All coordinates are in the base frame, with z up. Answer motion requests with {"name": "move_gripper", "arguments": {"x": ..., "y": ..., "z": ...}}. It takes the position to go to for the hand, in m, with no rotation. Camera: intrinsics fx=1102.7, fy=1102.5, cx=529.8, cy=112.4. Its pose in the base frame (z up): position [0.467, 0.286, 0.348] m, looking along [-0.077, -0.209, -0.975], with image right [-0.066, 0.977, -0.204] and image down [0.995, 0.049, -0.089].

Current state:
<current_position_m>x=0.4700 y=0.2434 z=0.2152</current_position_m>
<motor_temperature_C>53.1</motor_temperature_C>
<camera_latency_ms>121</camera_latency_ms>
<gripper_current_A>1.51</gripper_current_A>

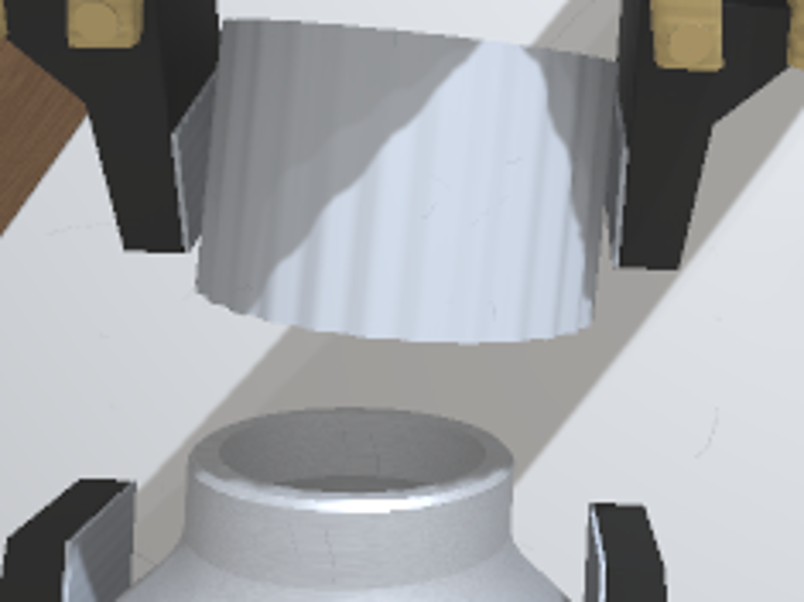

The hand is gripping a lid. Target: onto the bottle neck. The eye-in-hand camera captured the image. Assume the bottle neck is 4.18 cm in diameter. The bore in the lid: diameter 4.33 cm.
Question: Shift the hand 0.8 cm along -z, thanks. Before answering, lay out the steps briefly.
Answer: Now at x=0.4700 y=0.2434 z=0.2152
Move by x=0.0000 y=0.0000 z=-0.0080
x: 0.4700 + 0.0000 = 0.4700
y: 0.2434 + 0.0000 = 0.2434
z: 0.2152 - 0.0080 = 0.2072
Final answer: {"name": "move_gripper", "arguments": {"x": 0.4700, "y": 0.2434, "z": 0.2072}}
